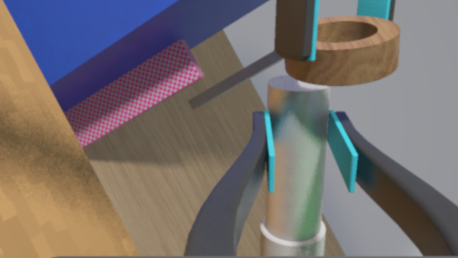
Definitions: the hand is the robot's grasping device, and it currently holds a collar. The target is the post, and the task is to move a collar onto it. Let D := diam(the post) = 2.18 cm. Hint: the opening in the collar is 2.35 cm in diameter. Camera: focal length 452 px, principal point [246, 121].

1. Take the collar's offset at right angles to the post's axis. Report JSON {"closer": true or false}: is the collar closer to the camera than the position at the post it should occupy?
{"closer": true}
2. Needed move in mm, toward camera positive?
-3 mm
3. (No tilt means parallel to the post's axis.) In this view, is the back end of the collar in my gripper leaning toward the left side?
Yes
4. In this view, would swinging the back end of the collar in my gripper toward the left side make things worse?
Yes
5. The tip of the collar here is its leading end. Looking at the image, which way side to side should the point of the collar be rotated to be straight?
Left
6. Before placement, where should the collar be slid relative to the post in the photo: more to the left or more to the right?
It should be slid more to the left.
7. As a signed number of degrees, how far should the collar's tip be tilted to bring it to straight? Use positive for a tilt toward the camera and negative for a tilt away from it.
+8°
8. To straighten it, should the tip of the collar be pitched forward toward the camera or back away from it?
The tip should be pitched forward toward the camera.
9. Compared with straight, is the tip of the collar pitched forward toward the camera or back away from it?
The tip is pitched back away from the camera.
